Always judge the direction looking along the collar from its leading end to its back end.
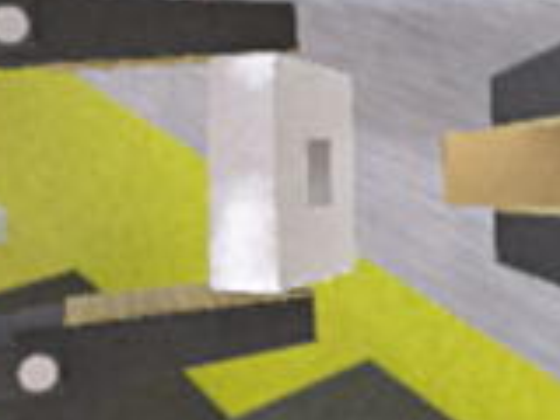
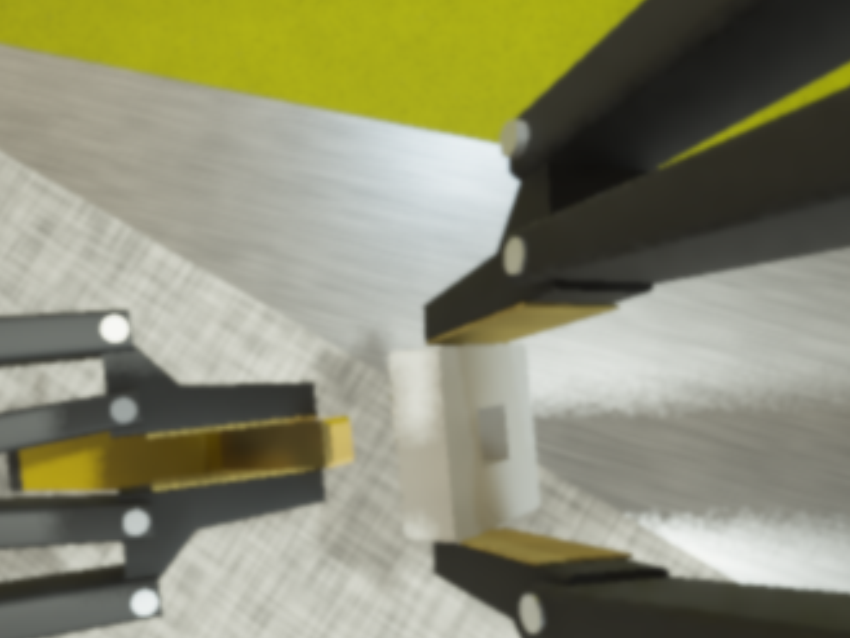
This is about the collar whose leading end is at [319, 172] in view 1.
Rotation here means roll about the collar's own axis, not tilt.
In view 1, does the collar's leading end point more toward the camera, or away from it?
Toward

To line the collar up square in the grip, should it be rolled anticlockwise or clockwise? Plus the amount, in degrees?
Anticlockwise, 6°
